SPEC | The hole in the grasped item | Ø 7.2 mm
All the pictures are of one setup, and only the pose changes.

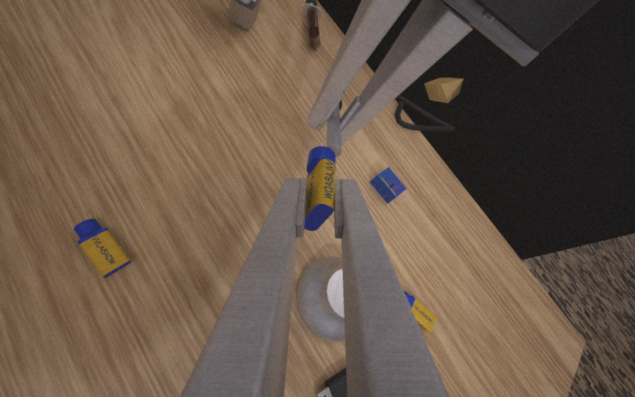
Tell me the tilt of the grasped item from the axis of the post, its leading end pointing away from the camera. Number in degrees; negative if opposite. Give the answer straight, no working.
-5.4
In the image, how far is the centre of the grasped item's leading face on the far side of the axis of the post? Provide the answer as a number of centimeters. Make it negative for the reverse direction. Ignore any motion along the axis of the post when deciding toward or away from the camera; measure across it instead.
+0.1
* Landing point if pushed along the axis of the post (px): (322, 152)
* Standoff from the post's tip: 0.4 cm

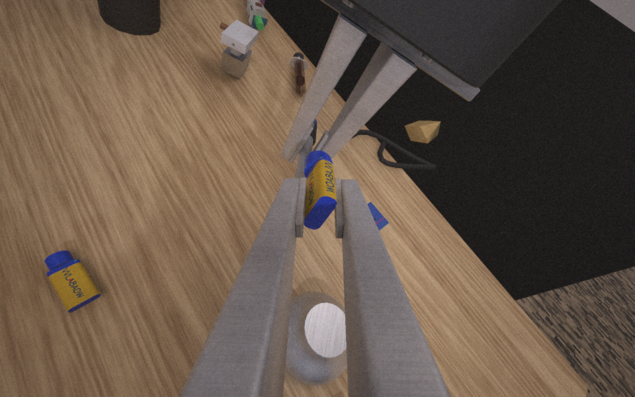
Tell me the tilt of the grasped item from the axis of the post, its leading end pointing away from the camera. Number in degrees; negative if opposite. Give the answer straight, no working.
-5.5
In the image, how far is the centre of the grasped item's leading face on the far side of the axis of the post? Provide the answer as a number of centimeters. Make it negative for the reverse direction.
-1.0
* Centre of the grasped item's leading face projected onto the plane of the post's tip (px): (318, 160)
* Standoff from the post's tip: 0.2 cm

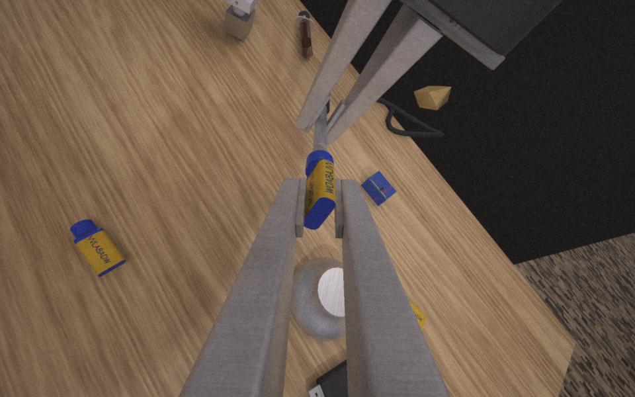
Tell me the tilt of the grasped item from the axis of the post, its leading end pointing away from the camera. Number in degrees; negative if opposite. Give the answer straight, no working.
0.0
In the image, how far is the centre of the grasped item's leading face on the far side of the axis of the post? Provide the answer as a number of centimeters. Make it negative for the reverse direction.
0.0
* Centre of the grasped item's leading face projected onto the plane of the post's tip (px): (320, 149)
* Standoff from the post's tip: 1.1 cm

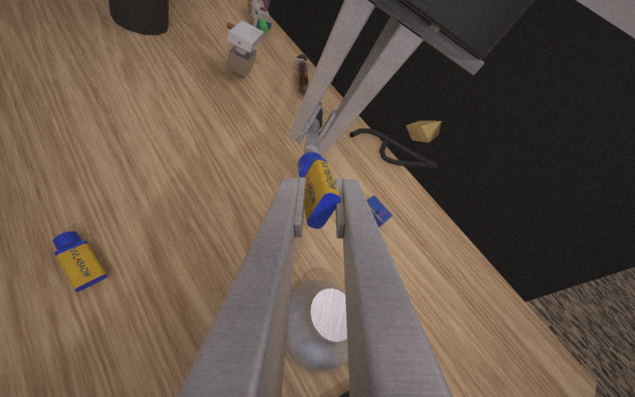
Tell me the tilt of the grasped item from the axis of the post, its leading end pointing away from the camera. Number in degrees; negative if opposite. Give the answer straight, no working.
-4.1
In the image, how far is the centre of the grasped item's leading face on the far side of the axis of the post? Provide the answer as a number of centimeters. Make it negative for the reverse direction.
+0.1
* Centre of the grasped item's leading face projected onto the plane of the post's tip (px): (312, 154)
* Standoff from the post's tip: 1.2 cm

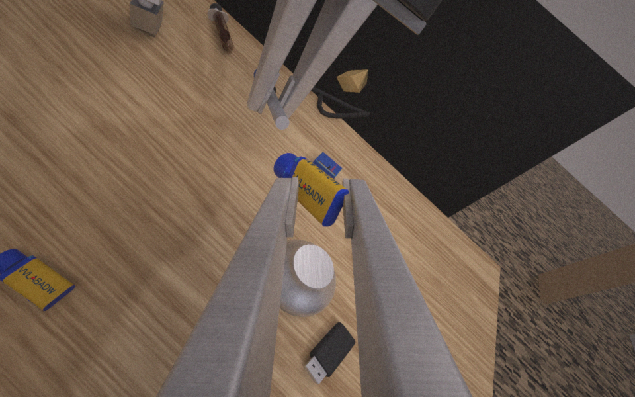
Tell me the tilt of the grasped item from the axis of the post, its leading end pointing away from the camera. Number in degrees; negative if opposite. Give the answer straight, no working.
-5.7
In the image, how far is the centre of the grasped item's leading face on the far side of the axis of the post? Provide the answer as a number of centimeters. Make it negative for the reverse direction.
+0.6
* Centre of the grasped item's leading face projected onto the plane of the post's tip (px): (275, 138)
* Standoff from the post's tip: 2.6 cm

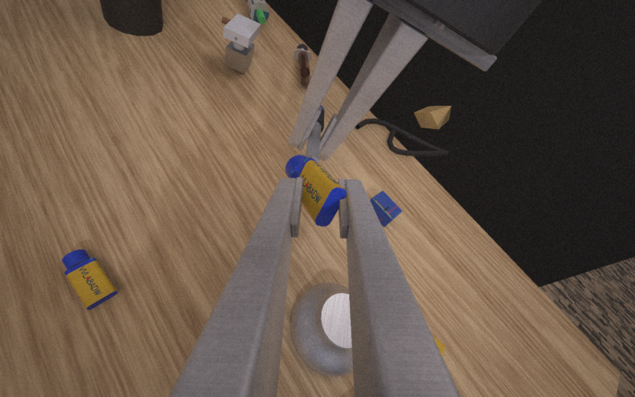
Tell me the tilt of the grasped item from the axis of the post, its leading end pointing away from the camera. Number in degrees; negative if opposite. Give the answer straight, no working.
+5.0
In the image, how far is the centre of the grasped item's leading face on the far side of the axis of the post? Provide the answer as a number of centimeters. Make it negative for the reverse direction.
+0.1
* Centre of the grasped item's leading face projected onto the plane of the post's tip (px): (298, 163)
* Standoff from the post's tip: 0.4 cm

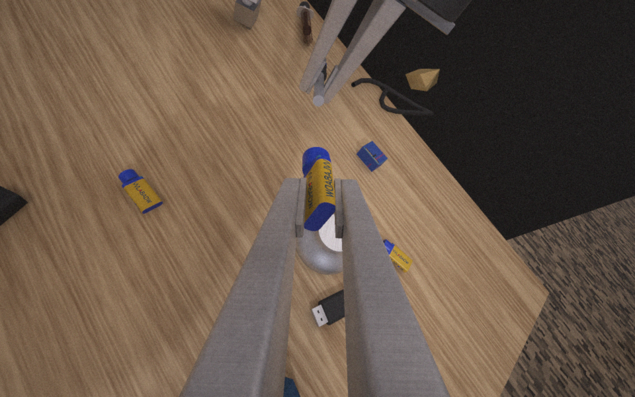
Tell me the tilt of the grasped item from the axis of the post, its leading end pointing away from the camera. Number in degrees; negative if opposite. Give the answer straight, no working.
-5.3
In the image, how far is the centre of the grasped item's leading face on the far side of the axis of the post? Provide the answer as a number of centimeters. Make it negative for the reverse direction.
+0.1
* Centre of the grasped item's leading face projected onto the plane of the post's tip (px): (318, 103)
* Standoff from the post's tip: 6.4 cm

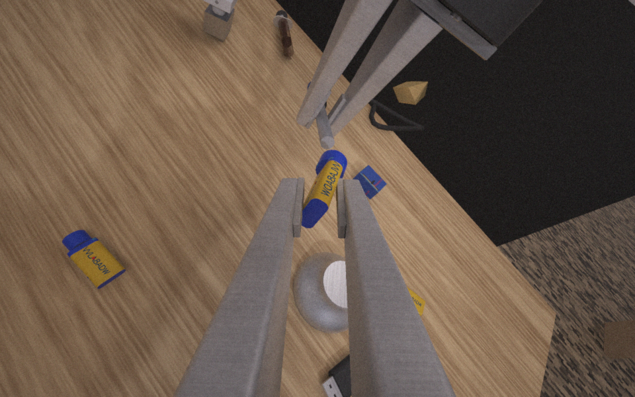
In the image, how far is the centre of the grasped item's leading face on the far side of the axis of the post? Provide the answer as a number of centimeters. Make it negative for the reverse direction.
+0.1
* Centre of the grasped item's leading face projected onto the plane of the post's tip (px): (329, 144)
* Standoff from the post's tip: 1.6 cm
